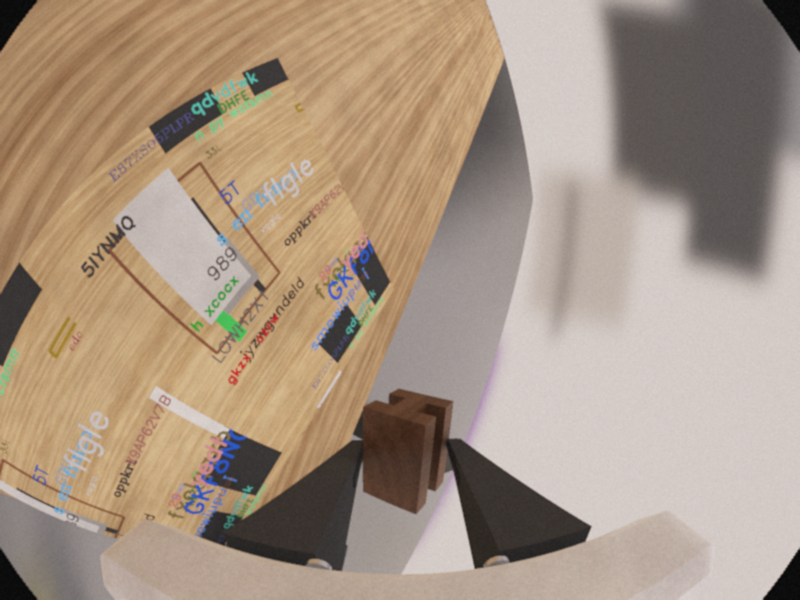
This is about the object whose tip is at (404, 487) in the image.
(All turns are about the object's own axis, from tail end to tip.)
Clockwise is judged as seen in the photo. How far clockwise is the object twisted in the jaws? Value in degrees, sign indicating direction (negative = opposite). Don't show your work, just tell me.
30
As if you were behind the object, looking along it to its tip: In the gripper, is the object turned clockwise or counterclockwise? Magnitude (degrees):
clockwise, 30 degrees
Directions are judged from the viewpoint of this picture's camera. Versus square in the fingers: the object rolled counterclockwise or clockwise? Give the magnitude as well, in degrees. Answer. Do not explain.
clockwise, 30 degrees
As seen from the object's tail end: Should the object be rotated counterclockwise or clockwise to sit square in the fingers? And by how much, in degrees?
counterclockwise, 30 degrees
